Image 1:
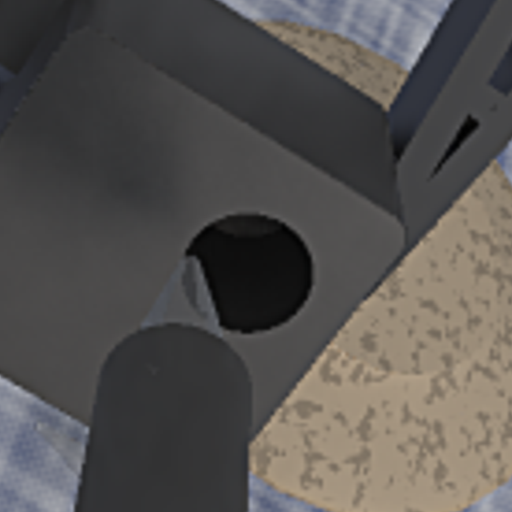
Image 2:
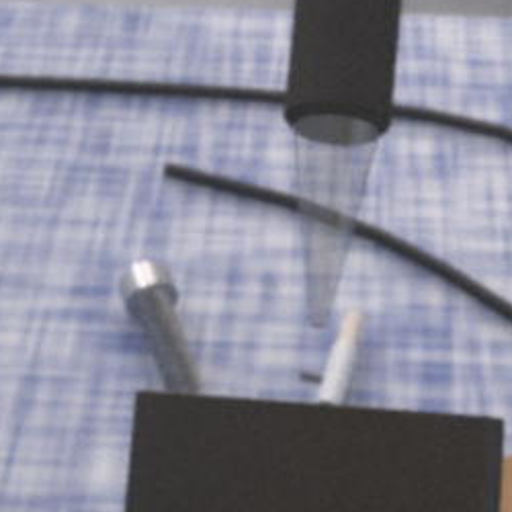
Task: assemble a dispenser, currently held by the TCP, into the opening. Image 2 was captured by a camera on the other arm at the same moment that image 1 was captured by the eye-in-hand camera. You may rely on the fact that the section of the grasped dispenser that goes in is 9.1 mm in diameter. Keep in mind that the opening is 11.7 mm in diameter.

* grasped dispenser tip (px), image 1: (189, 266)
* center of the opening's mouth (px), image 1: (247, 274)
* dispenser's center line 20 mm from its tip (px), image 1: (176, 381)
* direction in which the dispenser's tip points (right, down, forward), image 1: [0.07, -0.44, 0.90]
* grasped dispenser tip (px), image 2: (317, 326)
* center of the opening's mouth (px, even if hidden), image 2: (245, 407)
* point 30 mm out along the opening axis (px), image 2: (269, 124)
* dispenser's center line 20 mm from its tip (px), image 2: (335, 137)
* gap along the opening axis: 9 mm
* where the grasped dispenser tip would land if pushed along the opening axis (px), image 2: (311, 411)
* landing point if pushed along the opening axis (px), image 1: (192, 223)

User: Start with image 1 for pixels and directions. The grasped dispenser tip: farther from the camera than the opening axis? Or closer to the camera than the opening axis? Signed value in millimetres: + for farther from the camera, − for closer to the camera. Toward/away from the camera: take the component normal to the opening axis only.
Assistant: -5

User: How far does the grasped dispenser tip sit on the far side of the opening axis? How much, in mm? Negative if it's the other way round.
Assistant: -5

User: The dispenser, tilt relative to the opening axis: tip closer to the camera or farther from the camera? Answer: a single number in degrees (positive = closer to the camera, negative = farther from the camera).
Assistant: 0
